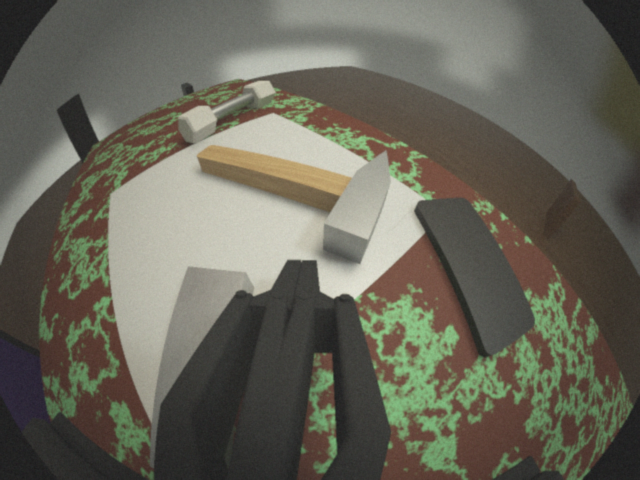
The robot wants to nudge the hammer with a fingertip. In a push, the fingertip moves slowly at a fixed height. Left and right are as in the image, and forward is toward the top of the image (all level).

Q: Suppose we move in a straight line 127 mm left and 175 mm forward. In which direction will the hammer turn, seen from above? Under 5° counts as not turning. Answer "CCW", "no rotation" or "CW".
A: CW

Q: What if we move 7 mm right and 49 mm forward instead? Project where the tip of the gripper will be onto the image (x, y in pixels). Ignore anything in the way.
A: (315, 217)
